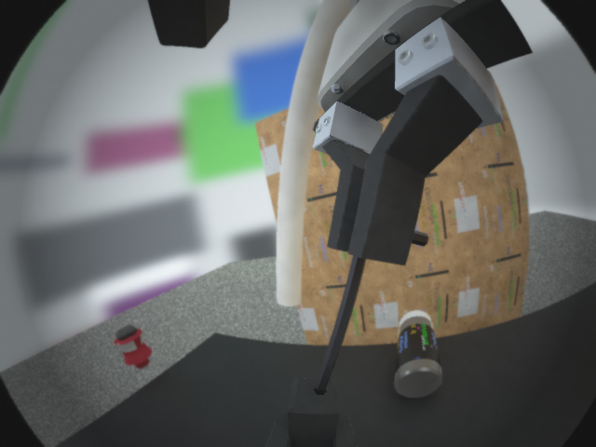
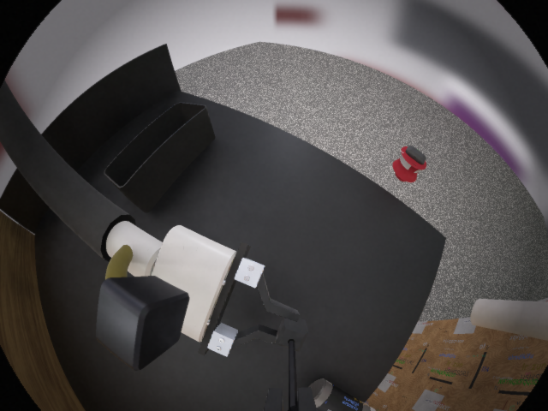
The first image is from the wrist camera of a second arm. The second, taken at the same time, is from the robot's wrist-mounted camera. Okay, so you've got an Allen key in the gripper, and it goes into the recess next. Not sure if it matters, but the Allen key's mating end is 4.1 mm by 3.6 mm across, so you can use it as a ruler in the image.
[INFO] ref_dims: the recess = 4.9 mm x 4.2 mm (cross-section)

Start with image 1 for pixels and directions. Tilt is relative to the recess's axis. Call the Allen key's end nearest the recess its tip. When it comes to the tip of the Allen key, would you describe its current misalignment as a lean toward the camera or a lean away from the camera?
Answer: Toward
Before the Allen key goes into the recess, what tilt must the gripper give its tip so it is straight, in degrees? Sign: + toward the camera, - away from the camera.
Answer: -6°
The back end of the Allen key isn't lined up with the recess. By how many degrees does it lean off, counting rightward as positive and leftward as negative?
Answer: +12°
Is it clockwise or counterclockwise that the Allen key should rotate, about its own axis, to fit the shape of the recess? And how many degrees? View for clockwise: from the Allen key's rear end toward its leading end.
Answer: Unclear from this view: somewhere between 9° clockwise and 21° counterclockwise. A closer look or another angle would help.
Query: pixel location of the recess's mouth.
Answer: [320, 390]
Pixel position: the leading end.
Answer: [320, 387]
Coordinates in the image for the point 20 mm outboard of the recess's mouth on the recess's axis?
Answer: [322, 347]
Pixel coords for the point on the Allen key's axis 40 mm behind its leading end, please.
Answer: [353, 281]
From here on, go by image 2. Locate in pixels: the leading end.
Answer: [291, 342]
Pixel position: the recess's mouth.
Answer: [291, 342]
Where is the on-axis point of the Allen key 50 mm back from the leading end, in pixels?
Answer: [293, 400]
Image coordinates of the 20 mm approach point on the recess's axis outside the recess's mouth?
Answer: [291, 354]
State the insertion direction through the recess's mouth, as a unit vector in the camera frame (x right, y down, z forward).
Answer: [0.05, 0.27, 0.96]
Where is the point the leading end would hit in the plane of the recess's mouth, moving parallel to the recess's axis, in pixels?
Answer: [291, 341]
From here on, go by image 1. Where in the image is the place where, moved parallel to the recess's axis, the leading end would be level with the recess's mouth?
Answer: [319, 389]
